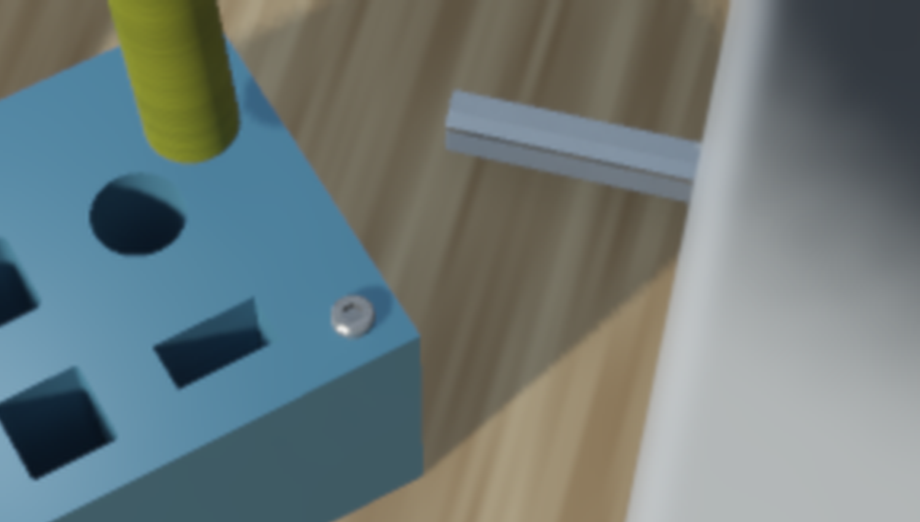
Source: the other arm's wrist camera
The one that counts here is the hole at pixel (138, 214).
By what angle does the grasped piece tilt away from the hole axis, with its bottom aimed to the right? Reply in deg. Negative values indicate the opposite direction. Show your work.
Bottom at (194, 131)
10 mm back along its center line: (179, 69)
If it were straight, that would be at (182, 71)
The difference has a component of 2.3 px to the left
At about 9.36 px/mm, that's 2.3 / 9.36 = 0.2 mm
Its upper end leans asin(0.2 / 10) = 1° that way, so its bottom points to the right
So: +1
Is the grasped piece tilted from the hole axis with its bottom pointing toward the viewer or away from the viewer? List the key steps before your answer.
Bottom at (194, 131)
10 mm back along its center line: (179, 69)
If it were straight, that would be at (182, 71)
The difference has a component of 2.7 px away from the viewer
At about 7.77 px/mm, that's 2.7 / 7.77 = 0.3 mm
Its upper end leans asin(0.3 / 10) = 2° that way, so its bottom points toward the viewer
So: Toward
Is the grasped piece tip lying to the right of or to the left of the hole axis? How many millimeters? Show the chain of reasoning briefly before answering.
Bottom at (194, 131), hole at (138, 214)
Gap along the axis ≈ 5.7 mm
Pushed straight in, it lands at (200, 162)
Its miss has a component of 72.5 px to the right
Scale that way ≈ 8.75 px/mm
Offset = 72.5 / 8.75 = 8.3 mm
So: Right, 8.3 mm
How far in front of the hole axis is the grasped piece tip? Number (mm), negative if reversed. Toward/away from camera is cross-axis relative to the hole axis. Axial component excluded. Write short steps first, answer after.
Bottom at (194, 131), hole at (138, 214)
Gap along the axis ≈ 5.7 mm
Pushed straight in, it lands at (200, 162)
Its miss has a component of 38.0 px away from the viewer
Scale that way ≈ 7.43 px/mm
Offset = 38.0 / 7.43 = 5.1 mm
So: -5.1
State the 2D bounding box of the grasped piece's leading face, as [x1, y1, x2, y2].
[158, 101, 230, 161]
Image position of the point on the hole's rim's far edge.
(129, 173)
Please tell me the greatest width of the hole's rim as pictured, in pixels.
99 px
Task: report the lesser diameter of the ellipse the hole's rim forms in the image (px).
83 px
